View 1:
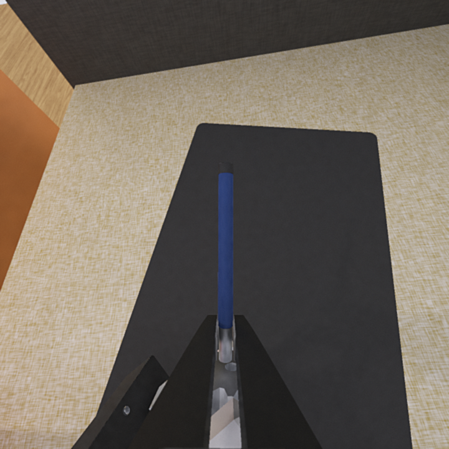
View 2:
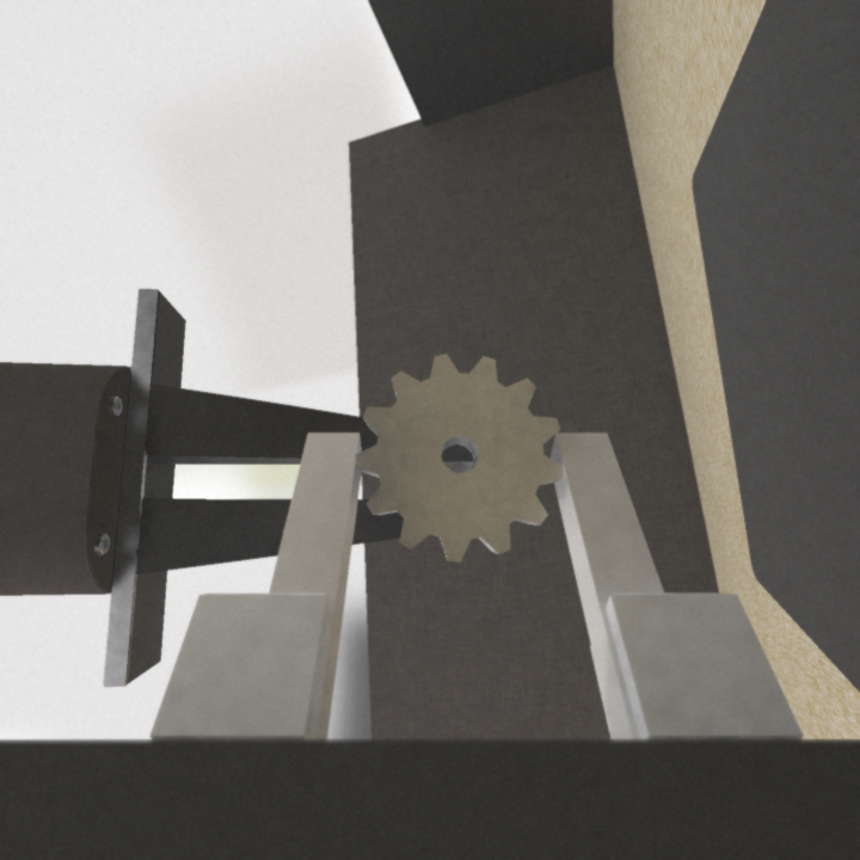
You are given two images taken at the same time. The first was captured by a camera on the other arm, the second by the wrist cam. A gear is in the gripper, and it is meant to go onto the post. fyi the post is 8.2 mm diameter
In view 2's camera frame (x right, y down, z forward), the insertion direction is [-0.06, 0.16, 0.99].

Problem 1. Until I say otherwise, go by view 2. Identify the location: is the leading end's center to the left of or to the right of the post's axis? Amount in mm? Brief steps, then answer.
Leading end at [456, 461], post at [460, 477]
Gap along the axis ≈ 4.0 mm
Pushed straight on, it lands at [455, 462]
Its miss has a component of 4.9 px left
Scale that way ≈ 3.69 px/mm
Offset = 4.9 / 3.69 = 1.3 mm
Answer: left, 1.3 mm
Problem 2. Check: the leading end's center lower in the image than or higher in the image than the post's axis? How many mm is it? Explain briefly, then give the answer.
Leading end at [456, 461], post at [460, 477]
Gap along the axis ≈ 4.0 mm
Pushed straight on, it lands at [455, 462]
Its miss has a component of 15.0 px toward the top of the picture
Scale that way ≈ 3.7 px/mm
Offset = 15.0 / 3.7 = 4.1 mm
Answer: higher, 4.1 mm
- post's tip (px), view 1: [225, 358]
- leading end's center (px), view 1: [232, 366]
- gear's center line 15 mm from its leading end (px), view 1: [232, 393]
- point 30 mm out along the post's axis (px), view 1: [225, 408]
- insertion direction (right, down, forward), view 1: [0.00, -1.00, 0.04]
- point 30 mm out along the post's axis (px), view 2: [475, 467]
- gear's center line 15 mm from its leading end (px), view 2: [459, 454]
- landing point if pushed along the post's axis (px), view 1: [232, 360]
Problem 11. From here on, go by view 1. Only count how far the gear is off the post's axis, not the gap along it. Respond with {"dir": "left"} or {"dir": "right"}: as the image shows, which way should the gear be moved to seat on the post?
{"dir": "left"}
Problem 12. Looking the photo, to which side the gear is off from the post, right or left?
Right
